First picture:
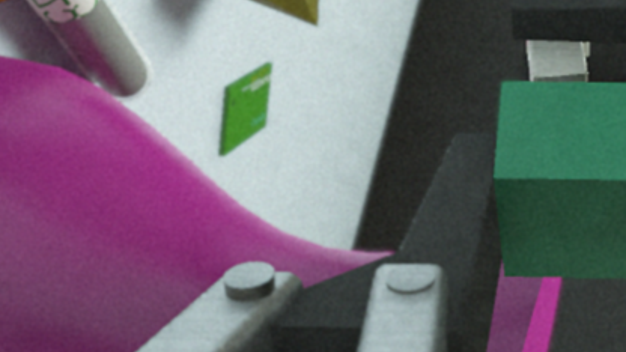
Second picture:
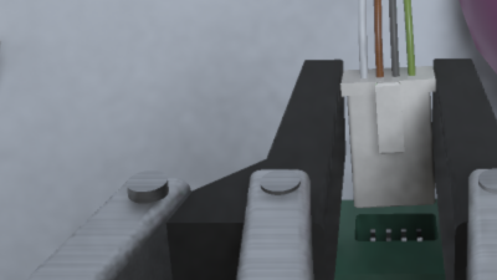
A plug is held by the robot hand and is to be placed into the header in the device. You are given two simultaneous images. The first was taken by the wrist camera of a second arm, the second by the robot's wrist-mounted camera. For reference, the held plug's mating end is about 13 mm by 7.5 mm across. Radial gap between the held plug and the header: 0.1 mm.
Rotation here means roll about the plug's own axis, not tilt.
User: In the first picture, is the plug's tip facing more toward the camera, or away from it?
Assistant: toward
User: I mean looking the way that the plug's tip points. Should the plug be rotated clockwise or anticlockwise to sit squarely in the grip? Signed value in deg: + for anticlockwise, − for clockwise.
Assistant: 0
